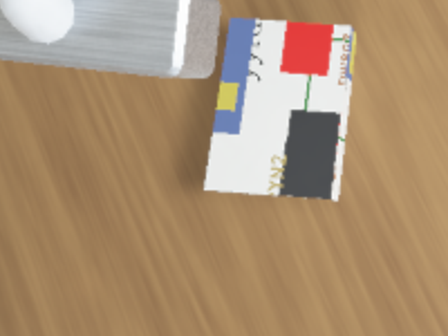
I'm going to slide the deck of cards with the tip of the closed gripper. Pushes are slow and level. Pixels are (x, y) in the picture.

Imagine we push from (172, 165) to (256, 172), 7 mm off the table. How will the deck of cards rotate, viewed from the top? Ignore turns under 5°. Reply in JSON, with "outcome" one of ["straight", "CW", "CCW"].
{"outcome": "CCW"}
